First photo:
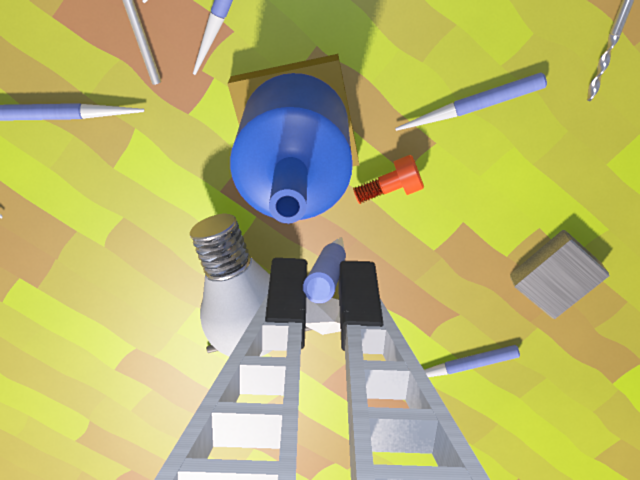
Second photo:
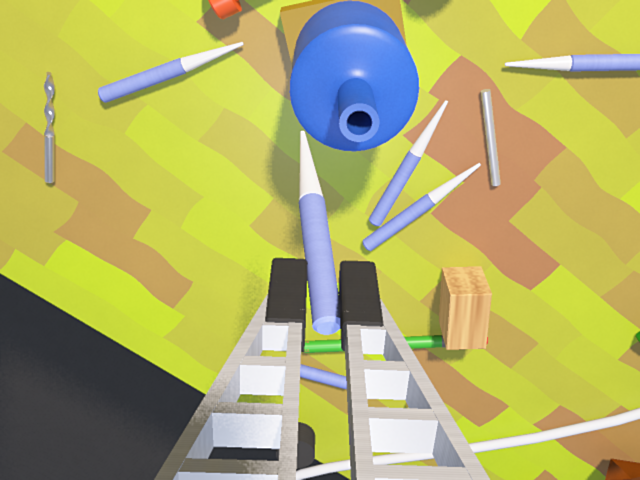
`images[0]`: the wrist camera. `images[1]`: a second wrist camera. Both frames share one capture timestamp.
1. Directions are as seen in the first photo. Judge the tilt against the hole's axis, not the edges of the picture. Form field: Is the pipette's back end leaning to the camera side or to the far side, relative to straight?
The back end leans 20° to the camera side.
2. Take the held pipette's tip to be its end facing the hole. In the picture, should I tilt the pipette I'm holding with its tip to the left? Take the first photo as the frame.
Yes
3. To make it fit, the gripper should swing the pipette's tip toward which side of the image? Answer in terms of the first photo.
Left
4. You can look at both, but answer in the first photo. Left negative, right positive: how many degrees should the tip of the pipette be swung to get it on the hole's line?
-6°
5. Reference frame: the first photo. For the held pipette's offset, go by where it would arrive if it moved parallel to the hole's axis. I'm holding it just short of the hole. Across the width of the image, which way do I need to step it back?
To the left.
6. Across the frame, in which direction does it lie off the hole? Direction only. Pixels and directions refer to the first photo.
right
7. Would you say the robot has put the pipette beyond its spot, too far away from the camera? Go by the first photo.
Yes
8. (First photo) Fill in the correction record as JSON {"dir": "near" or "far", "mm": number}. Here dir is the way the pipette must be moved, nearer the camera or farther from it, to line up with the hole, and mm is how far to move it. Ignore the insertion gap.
{"dir": "near", "mm": 3}
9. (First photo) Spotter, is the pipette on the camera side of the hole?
No
